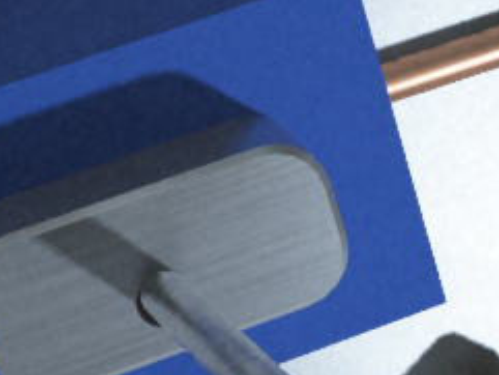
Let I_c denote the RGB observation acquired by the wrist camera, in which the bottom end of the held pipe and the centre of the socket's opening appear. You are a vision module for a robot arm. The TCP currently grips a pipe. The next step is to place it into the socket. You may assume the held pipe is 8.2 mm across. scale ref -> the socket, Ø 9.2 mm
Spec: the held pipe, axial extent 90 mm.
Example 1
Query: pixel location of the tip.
[164, 294]
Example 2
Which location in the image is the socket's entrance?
[162, 301]
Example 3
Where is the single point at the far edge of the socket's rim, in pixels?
[172, 325]
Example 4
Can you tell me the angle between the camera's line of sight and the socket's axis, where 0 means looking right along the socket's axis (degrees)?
19 deg
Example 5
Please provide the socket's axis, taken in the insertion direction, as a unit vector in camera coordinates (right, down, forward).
[-0.25, -0.35, 0.90]
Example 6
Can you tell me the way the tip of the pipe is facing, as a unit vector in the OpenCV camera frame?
[-0.42, -0.33, 0.85]
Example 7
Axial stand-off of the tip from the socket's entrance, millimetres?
2 mm
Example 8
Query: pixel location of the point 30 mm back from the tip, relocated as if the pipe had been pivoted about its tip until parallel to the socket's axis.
[188, 354]
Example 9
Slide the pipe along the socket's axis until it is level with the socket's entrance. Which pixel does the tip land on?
[162, 290]
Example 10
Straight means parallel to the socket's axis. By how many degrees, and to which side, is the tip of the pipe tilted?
10° to the left
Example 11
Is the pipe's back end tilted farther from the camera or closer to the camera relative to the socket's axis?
farther
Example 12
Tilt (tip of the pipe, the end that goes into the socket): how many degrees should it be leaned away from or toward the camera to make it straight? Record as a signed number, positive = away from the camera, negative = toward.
3°
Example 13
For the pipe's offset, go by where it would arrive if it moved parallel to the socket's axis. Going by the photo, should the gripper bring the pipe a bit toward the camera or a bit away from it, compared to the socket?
A bit away from the camera, 2 mm.
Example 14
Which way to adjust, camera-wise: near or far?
Far.
